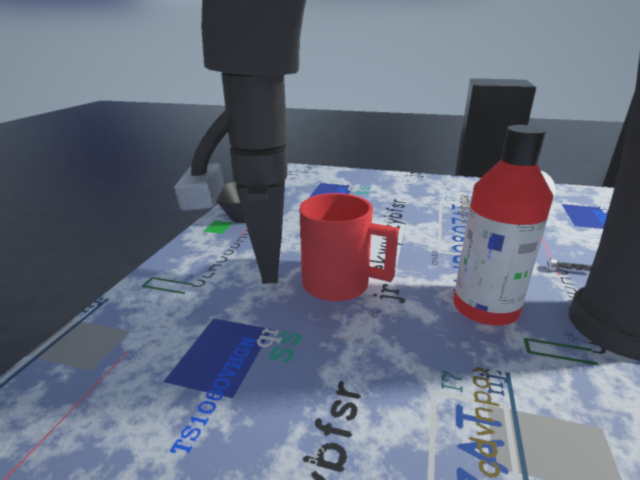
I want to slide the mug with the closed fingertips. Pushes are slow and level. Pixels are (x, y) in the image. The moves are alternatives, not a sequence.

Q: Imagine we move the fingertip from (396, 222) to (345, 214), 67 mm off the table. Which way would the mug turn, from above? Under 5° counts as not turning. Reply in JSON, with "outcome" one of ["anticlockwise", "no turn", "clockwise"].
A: {"outcome": "anticlockwise"}

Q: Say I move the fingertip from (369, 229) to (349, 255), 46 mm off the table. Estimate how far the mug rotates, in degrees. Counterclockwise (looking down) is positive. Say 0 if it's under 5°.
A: -37

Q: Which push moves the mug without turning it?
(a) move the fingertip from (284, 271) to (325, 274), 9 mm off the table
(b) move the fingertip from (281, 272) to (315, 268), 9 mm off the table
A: (a)
